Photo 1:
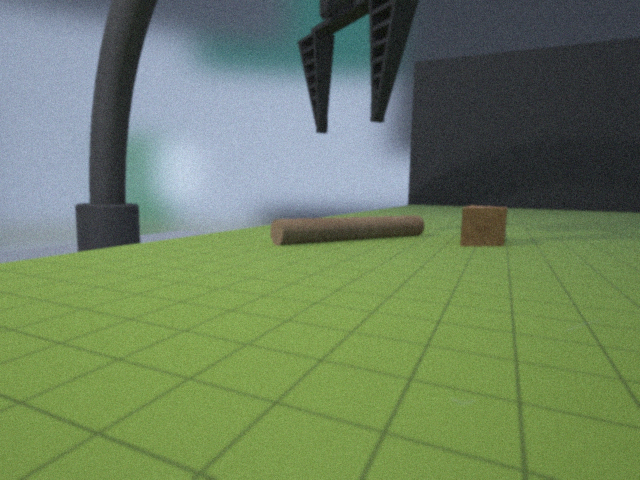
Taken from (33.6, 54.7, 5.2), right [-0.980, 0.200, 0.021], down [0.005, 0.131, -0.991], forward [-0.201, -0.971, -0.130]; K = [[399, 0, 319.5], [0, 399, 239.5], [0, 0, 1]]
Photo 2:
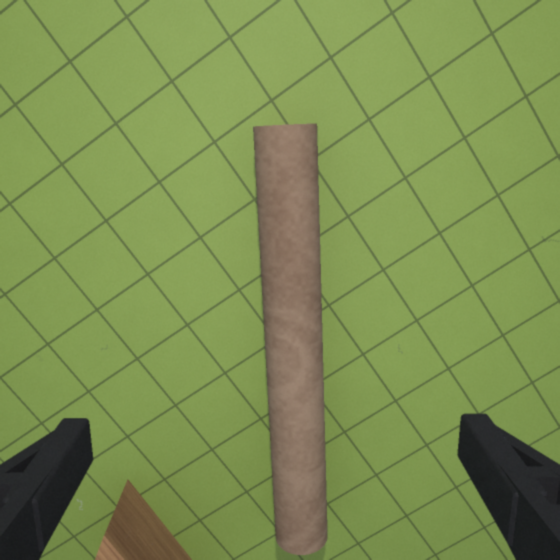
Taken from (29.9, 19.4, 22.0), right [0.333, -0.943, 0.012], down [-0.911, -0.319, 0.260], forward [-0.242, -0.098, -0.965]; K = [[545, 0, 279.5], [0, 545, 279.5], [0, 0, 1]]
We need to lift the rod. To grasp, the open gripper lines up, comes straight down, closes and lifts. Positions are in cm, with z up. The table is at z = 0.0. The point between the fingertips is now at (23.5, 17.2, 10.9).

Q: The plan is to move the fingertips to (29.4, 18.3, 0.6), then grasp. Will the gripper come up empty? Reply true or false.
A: false

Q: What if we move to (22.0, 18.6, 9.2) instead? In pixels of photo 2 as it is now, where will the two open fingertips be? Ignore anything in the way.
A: (46, 438) and (365, 435)

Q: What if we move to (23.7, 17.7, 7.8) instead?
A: (111, 371) and (409, 368)

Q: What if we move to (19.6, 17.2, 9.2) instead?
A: (77, 523) and (380, 519)

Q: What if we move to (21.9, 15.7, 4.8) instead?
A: (177, 396) and (419, 394)

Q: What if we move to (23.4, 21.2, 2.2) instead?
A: (61, 285) and (284, 283)

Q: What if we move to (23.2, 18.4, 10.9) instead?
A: (33, 436) and (401, 432)

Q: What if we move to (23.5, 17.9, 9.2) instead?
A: (84, 395) and (410, 392)
